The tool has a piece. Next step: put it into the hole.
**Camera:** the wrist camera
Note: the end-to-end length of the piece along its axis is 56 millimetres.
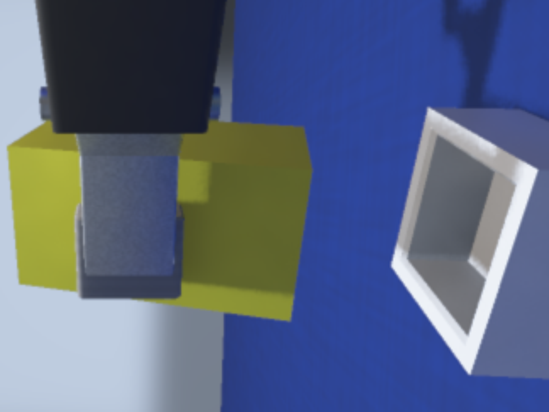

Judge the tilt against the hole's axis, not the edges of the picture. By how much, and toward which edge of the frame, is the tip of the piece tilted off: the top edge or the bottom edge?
4° toward the bottom edge
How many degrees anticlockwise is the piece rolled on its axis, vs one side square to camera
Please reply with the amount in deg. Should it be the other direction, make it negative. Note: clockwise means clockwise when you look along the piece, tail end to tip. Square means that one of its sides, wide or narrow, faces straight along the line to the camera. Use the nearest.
-23
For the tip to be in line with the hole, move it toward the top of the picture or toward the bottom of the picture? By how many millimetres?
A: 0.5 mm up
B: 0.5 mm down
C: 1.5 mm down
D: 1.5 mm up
C
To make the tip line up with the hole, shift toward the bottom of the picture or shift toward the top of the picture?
Down
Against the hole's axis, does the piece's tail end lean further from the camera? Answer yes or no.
Yes
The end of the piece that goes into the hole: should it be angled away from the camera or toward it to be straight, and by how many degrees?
Away from the camera, 9°
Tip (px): (297, 217)
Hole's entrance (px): (447, 229)
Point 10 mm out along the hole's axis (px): (396, 227)
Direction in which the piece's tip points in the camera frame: [0.97, 0.10, -0.21]
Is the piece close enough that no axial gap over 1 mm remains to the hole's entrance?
No
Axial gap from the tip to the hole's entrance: 29.8 mm
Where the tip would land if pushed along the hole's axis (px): (448, 222)
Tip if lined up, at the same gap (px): (296, 224)
